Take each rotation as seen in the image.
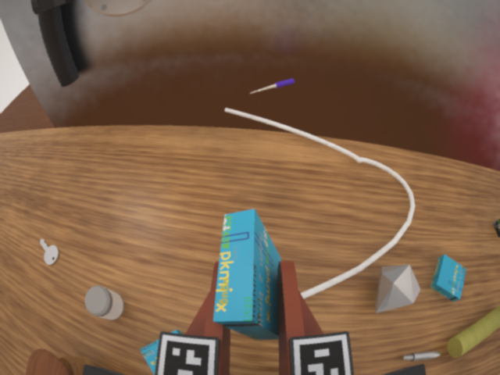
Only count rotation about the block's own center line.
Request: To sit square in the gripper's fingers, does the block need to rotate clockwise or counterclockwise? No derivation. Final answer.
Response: clockwise
